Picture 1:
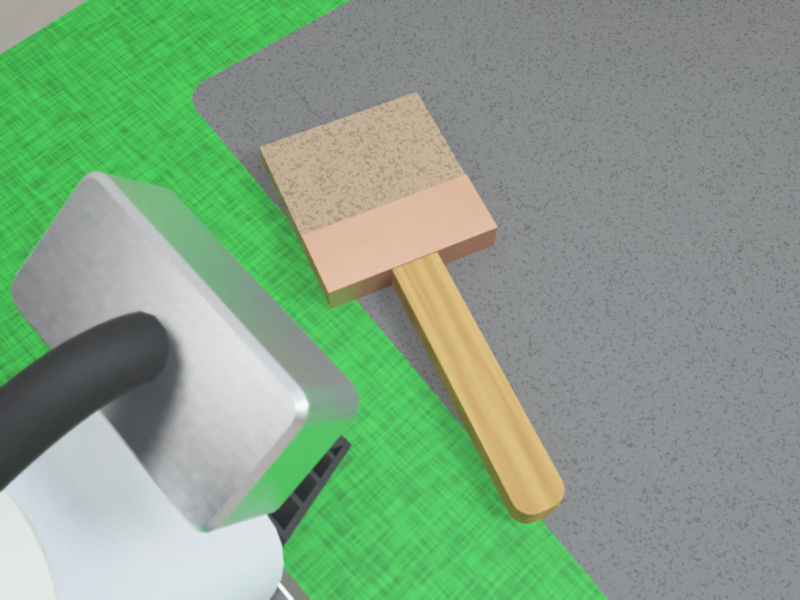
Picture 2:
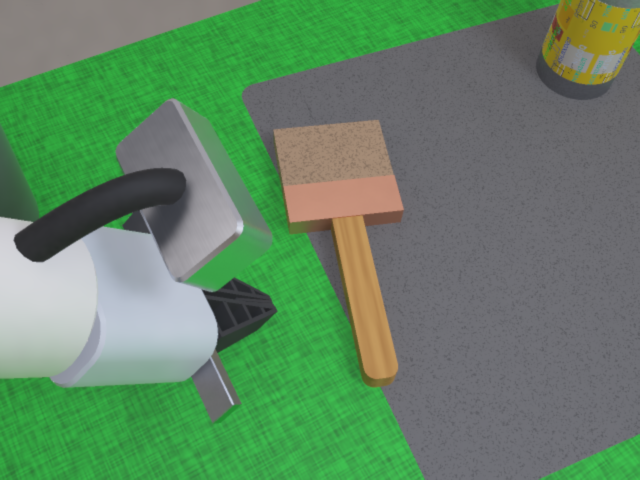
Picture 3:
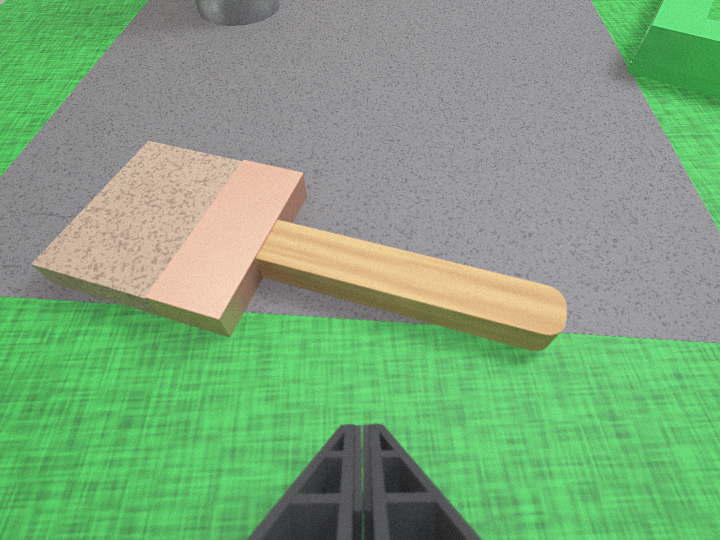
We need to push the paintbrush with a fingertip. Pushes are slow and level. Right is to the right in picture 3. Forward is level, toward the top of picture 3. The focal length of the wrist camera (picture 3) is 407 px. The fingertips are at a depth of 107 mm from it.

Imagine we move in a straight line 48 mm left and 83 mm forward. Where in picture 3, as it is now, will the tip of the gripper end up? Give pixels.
(235, 217)

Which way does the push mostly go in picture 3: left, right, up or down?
up

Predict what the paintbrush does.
It slides along with almost no turn.

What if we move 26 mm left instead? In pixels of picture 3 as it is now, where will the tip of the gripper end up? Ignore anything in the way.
(261, 454)

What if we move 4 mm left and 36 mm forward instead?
(348, 330)
